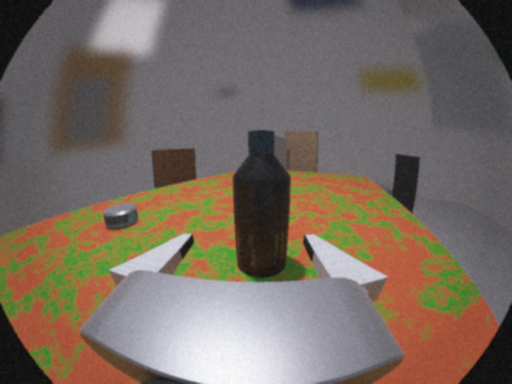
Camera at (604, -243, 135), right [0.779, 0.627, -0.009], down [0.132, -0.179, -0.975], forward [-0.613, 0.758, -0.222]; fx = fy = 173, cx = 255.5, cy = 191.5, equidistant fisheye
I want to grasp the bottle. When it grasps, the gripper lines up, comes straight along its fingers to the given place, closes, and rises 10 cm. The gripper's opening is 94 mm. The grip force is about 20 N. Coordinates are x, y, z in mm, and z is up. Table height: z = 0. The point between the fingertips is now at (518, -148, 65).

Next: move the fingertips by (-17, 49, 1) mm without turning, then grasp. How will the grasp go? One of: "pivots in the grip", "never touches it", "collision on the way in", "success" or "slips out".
success
